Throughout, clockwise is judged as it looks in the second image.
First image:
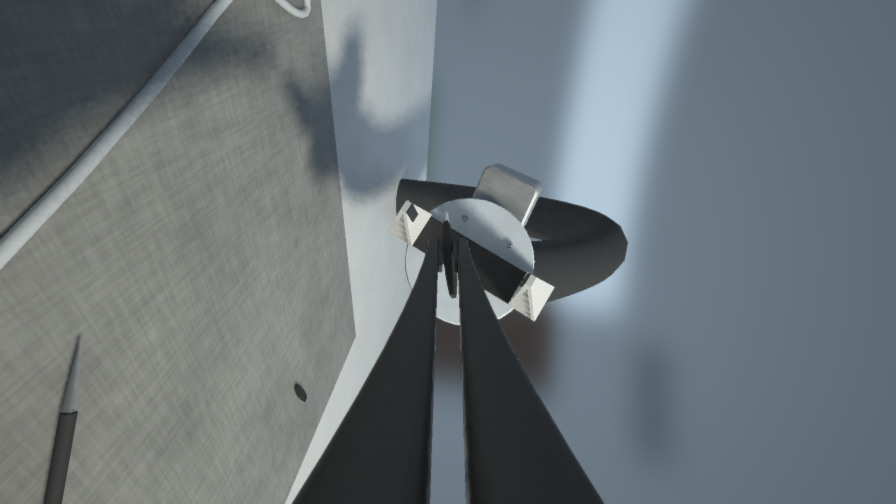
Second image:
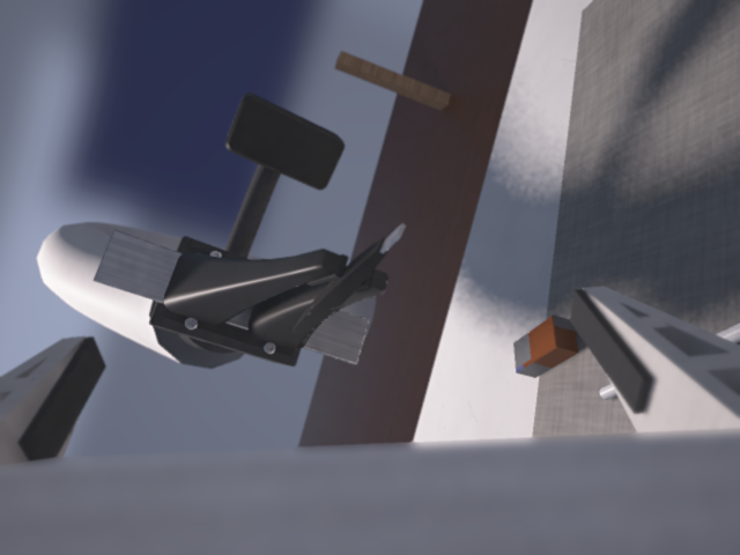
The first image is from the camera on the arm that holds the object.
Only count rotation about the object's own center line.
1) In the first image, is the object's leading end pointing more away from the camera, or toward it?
Away
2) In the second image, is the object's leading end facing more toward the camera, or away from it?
Toward
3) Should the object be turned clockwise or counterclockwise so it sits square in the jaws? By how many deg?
18° counterclockwise
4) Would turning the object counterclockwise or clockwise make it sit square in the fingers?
Counterclockwise
